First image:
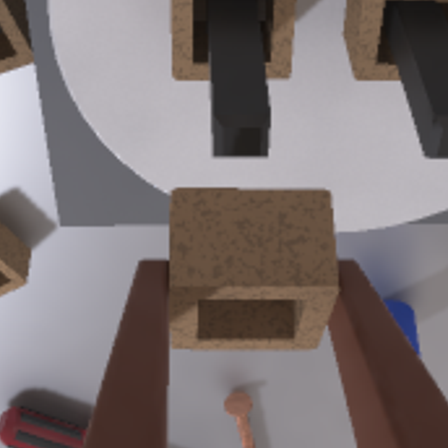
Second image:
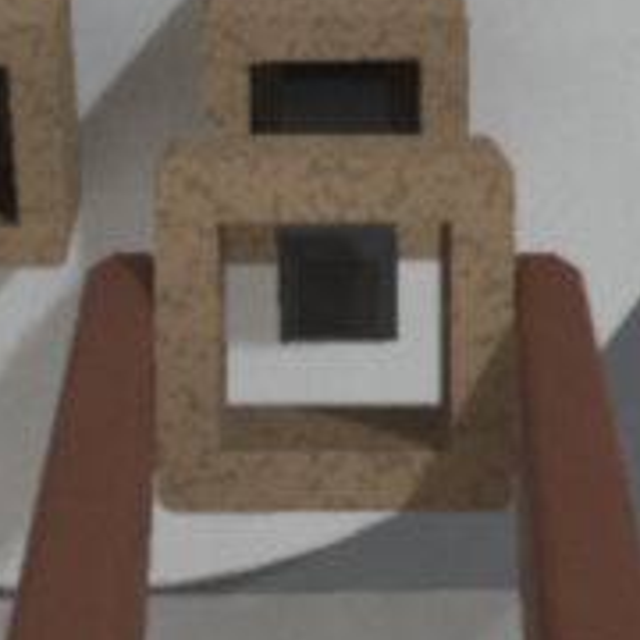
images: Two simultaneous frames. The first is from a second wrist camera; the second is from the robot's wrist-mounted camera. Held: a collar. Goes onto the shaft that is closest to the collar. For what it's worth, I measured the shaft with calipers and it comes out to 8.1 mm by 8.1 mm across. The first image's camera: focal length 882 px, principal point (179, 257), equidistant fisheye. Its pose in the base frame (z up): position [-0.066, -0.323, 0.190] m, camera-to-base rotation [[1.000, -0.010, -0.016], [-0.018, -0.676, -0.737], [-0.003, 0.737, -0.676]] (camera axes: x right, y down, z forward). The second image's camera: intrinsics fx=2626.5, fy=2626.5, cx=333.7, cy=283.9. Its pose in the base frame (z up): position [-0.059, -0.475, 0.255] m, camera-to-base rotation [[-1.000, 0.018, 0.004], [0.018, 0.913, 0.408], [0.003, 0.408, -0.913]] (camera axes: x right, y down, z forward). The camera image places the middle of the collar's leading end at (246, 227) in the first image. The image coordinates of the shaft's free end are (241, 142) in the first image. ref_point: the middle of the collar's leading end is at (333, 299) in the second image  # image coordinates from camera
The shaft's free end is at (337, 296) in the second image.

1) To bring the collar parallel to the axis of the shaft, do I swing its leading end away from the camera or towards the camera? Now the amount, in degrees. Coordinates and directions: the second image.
15 degrees towards
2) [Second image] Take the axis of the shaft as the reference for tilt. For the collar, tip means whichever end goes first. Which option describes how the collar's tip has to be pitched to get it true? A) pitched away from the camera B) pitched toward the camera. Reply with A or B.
B
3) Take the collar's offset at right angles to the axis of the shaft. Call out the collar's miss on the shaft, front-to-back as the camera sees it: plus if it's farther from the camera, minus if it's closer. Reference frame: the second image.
-5.1 mm
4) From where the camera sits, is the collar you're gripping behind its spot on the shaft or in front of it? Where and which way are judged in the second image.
In front
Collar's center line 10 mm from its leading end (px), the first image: (248, 294)
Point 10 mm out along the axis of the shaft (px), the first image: (245, 191)
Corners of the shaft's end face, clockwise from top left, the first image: (222, 127), (261, 127), (260, 156), (222, 157)
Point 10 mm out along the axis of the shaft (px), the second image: (338, 361)
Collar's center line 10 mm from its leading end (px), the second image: (334, 326)
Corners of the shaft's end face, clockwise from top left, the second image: (296, 260), (378, 258), (379, 333), (298, 334)
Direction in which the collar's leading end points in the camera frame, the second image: [-0.01, -0.16, 0.99]
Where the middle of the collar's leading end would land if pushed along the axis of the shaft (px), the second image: (332, 226)
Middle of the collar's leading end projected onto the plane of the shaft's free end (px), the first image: (242, 169)
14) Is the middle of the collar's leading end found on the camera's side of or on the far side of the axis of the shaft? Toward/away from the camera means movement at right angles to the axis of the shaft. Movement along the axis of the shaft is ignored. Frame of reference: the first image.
Far side
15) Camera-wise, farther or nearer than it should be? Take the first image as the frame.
Farther
